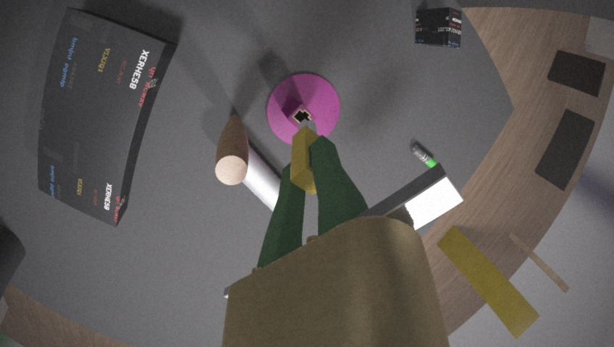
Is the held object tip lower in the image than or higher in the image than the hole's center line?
Lower
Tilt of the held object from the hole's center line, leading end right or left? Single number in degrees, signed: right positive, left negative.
13.0
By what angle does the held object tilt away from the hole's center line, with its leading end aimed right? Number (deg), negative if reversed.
13.0
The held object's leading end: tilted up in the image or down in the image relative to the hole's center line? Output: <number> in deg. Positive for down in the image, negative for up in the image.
-15.1
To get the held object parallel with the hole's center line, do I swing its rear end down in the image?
No
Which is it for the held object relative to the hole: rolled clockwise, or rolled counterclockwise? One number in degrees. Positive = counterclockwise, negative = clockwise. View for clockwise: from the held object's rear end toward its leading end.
4.6
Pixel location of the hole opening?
(302, 118)
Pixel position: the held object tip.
(307, 126)
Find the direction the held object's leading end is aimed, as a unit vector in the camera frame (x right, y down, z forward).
[-0.01, -0.68, 0.73]
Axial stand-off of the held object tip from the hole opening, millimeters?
17.2 mm
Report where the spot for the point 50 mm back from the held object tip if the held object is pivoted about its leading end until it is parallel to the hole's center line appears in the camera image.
(331, 152)
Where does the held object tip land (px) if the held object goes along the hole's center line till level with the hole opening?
(302, 119)
